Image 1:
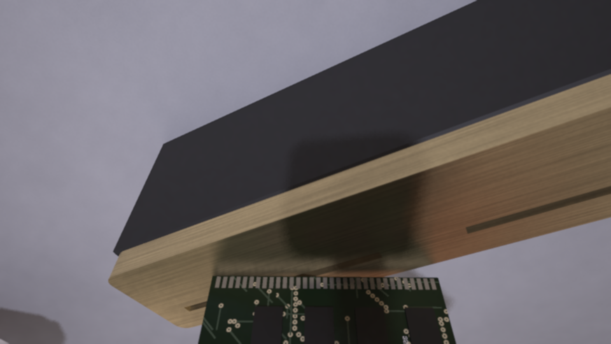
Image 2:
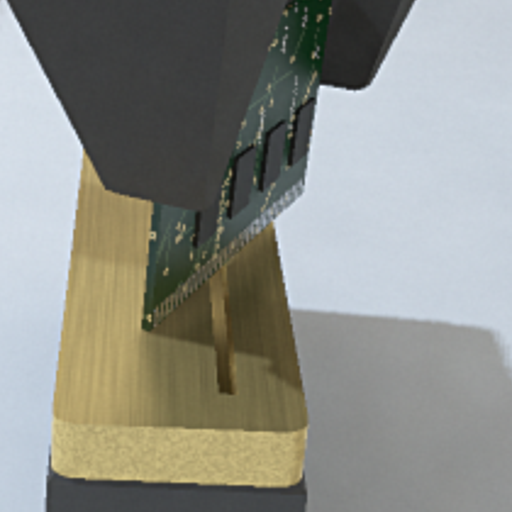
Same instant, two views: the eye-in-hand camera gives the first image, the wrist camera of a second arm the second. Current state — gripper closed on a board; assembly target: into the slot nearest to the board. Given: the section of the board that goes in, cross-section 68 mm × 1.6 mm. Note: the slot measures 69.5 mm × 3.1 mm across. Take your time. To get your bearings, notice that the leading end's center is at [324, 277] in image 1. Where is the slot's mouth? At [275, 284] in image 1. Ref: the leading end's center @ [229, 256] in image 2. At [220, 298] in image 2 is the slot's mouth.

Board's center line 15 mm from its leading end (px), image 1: [326, 327]
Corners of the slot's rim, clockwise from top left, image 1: [183, 307], [379, 251], [382, 257], [189, 311]
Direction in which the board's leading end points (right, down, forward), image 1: [0.01, -0.70, 0.71]
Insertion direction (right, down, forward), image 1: [-0.01, -0.67, 0.75]
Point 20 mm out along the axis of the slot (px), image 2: [229, 187]
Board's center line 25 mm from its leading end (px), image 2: [245, 123]
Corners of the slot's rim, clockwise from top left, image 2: [205, 222], [221, 222], [238, 394], [218, 393]
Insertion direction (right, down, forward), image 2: [0.00, 0.85, 0.53]
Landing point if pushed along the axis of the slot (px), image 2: [228, 261]
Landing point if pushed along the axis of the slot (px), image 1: [324, 274]
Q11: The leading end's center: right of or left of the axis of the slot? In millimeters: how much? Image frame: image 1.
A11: Right, 15.3 mm
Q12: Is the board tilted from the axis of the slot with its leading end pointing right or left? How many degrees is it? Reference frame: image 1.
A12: Right, 1°
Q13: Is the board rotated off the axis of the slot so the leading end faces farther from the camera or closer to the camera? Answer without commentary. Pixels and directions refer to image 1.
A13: Closer
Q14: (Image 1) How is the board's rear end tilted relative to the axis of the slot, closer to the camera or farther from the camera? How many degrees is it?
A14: Farther, 3°
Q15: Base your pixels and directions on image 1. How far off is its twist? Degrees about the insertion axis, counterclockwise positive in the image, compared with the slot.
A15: -26
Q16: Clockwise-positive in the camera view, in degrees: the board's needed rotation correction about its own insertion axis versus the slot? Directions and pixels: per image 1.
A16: -26°
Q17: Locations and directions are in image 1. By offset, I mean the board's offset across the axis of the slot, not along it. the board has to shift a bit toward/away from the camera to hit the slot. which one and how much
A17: away, 5.4 mm
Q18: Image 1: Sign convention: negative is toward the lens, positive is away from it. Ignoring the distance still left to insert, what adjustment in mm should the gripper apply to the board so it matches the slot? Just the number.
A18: 5.4
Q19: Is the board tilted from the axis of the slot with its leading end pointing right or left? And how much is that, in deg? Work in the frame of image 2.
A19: Left, 2°
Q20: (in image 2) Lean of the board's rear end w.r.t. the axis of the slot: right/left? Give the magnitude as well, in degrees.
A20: Right, 2°
